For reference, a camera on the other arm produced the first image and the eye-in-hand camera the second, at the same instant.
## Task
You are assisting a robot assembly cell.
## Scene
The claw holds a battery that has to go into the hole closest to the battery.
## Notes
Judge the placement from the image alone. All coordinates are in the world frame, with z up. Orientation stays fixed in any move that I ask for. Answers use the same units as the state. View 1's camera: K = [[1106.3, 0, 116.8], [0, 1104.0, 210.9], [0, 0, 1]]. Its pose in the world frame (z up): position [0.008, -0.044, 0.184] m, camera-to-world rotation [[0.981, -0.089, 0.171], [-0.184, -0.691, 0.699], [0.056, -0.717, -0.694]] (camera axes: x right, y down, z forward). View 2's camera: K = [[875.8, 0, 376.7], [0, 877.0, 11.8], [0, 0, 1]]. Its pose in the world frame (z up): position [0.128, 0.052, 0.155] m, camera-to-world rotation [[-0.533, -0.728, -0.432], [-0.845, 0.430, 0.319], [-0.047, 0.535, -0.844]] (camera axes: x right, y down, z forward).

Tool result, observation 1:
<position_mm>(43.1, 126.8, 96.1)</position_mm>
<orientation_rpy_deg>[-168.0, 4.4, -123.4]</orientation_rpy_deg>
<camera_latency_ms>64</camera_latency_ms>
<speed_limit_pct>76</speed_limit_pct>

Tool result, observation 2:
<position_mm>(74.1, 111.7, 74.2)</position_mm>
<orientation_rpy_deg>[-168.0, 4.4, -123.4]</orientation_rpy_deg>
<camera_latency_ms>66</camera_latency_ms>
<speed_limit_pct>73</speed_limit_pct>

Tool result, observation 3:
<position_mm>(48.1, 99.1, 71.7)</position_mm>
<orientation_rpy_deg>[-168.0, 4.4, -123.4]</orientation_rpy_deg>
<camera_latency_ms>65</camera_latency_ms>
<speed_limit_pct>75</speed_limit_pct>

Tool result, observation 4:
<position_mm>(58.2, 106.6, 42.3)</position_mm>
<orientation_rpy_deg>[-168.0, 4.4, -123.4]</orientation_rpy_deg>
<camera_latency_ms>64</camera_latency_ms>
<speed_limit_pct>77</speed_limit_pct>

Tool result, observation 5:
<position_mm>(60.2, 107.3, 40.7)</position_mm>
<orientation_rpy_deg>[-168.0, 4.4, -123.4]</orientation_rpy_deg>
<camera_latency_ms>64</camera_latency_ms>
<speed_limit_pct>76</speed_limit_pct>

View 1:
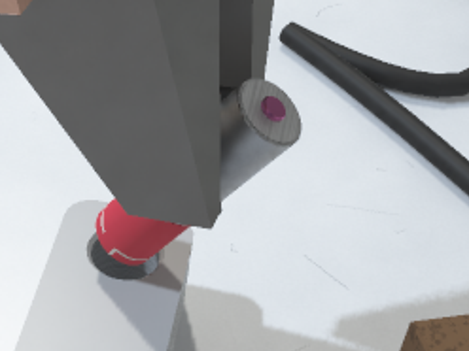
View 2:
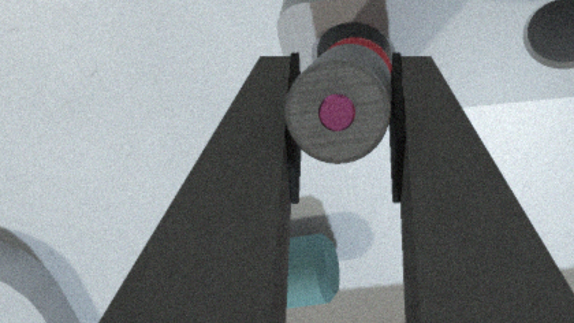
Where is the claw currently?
(60.2, 107.3, 40.7)

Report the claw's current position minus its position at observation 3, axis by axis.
(12.1, 8.2, -31.0)

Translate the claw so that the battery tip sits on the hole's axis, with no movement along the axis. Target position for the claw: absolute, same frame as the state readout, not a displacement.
(60.9, 107.7, 40.7)
